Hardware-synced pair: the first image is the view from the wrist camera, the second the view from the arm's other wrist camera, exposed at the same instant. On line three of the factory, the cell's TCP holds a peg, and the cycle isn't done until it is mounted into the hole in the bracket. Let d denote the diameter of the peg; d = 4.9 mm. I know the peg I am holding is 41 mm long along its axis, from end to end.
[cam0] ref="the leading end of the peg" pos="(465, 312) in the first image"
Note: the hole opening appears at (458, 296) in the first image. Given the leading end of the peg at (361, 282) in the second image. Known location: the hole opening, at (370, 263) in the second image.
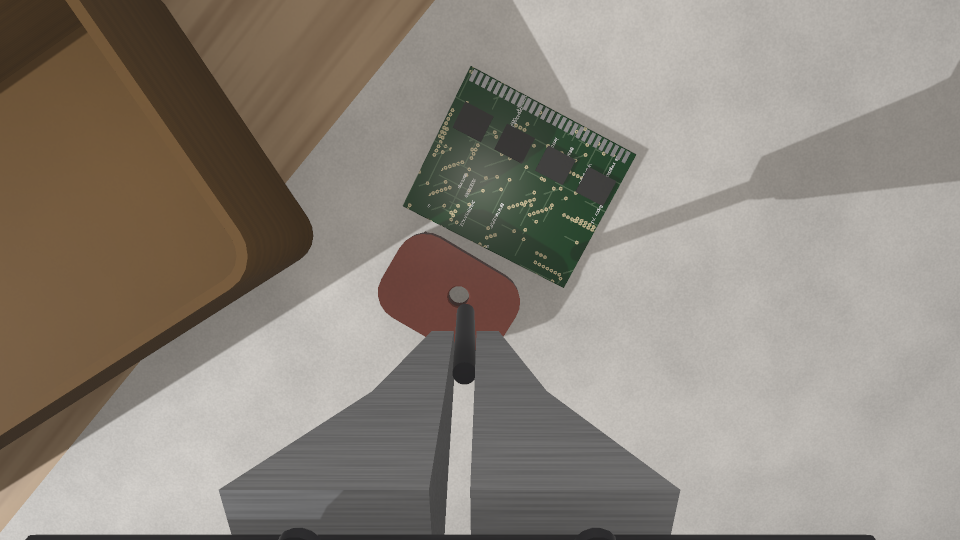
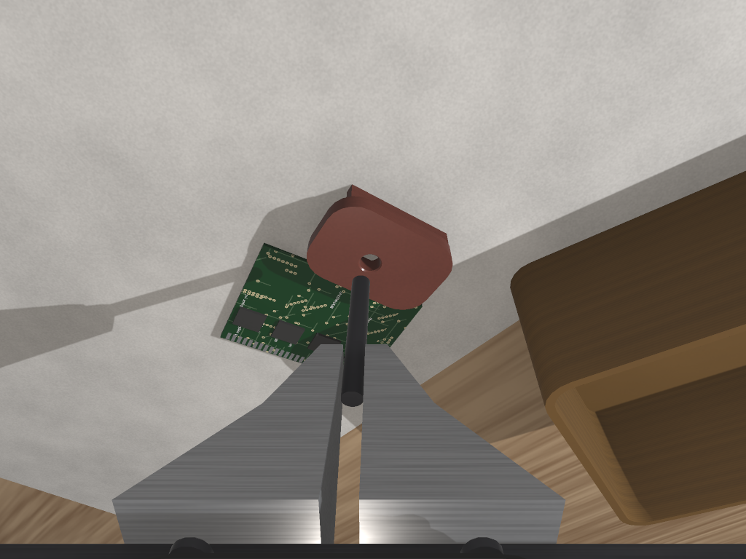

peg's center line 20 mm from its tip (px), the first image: (465, 337)
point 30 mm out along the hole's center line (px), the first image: (453, 322)
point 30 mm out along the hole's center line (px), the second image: (369, 340)
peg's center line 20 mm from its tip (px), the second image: (357, 332)
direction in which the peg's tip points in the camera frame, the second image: [0.03, -0.60, 0.80]
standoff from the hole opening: 10.8 mm
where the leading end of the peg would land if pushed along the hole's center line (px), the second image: (361, 257)
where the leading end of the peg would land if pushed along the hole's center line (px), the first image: (466, 303)
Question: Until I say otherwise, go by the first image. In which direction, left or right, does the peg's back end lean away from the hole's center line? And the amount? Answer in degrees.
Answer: 1° right
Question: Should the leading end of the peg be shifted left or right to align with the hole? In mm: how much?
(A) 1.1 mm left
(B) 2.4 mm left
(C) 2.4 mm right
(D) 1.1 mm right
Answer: B
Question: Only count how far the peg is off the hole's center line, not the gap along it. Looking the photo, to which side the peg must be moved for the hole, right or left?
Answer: Left
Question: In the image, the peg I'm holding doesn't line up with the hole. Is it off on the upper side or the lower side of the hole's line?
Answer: lower
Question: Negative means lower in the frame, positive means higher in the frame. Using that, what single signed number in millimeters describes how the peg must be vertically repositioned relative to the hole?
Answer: +2.1 mm
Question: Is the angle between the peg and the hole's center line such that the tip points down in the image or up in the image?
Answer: up
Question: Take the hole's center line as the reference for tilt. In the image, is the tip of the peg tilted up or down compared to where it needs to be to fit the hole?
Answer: up
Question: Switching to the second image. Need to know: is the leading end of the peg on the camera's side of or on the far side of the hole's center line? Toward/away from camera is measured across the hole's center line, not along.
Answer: camera's side
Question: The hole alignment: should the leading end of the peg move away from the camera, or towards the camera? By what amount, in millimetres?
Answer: 2.0 mm away
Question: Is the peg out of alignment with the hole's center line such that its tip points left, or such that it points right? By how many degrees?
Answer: 2° right
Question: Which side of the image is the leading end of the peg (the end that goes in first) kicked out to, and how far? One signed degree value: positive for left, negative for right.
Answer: -2°
